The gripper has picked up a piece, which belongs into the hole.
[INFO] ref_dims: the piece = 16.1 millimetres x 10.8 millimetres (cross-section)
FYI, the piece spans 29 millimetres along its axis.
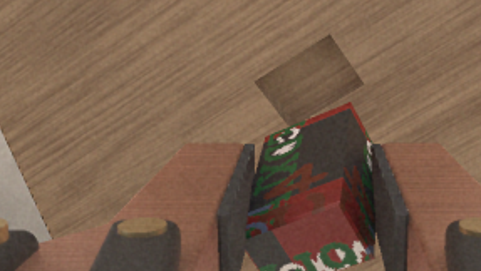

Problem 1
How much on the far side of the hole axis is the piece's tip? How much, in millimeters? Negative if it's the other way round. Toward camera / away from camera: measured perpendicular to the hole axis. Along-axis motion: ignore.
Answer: -0.6
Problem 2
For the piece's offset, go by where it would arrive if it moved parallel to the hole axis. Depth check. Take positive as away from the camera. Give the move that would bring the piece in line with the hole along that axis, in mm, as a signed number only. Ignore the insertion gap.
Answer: +0.6
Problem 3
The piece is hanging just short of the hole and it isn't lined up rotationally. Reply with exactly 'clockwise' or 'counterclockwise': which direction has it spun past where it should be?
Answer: clockwise
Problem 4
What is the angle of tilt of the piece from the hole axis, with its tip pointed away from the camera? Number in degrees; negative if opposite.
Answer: -2
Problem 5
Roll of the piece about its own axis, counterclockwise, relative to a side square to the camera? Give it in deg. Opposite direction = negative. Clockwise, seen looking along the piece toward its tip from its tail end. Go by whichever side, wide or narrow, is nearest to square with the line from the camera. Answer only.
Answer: +34
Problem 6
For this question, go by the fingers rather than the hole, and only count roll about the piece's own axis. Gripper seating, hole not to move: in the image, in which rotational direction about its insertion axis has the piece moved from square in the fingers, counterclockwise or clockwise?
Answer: Counterclockwise
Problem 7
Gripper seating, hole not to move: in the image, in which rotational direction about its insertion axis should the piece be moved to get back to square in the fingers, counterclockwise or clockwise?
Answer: Clockwise
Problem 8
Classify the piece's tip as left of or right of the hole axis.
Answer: Right
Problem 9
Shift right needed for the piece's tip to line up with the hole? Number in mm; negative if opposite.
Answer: -2.3
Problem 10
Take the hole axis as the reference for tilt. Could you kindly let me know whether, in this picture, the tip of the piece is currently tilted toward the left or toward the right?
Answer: The tip is tilted toward the right.
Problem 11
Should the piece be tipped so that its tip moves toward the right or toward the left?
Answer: Its tip should move toward the left.
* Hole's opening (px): (309, 83)
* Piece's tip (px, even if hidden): (321, 143)
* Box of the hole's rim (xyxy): [253, 34, 364, 128]
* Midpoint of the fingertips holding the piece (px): (312, 176)
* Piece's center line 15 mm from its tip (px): (314, 192)
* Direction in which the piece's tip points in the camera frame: [0.09, -0.54, 0.84]
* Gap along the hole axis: 26.1 mm
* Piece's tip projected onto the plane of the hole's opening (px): (320, 80)
